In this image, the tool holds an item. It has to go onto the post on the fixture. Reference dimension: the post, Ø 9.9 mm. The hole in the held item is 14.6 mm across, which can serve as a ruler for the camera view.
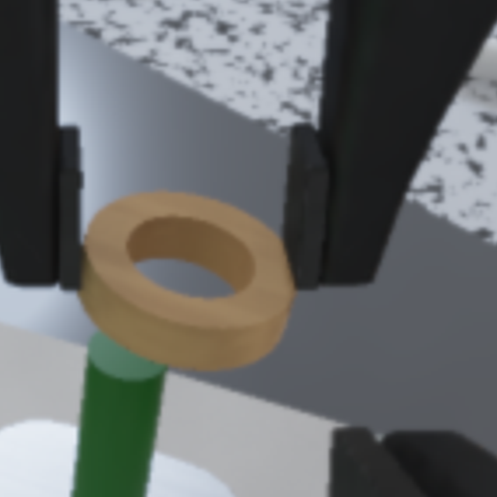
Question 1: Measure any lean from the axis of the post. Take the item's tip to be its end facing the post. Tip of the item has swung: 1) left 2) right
1
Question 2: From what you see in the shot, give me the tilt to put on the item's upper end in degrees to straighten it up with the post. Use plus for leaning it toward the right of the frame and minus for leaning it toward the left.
-5.0°
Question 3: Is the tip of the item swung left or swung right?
It's swung left.
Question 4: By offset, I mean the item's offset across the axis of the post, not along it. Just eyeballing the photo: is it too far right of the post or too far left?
It's too far right.
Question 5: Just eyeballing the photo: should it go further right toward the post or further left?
It should go further left.
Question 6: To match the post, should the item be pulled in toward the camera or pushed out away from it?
Pushed out
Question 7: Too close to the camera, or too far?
Too close.
